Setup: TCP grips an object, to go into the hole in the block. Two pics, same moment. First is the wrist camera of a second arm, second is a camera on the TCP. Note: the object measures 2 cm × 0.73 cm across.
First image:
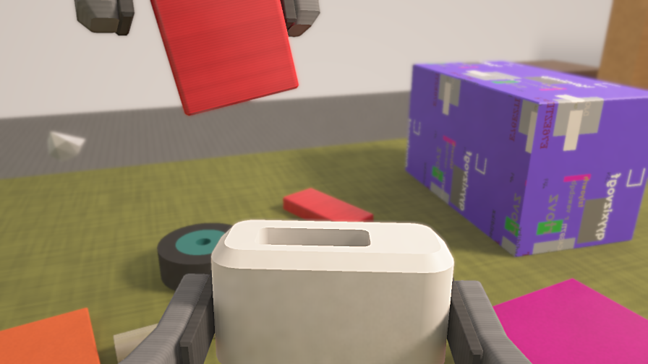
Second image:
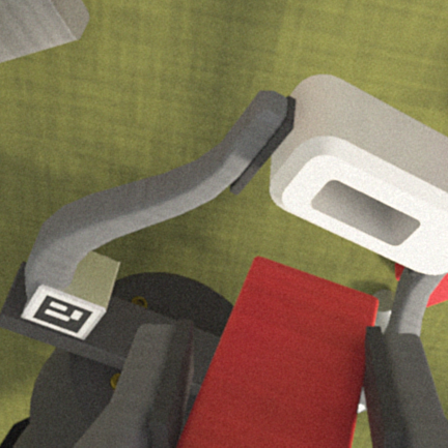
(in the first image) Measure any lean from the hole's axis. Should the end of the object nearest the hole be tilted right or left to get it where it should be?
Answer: left
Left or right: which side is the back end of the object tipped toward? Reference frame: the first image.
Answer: Left
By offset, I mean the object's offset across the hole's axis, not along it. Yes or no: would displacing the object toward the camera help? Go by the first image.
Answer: Yes
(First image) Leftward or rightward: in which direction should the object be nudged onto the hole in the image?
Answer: Rightward
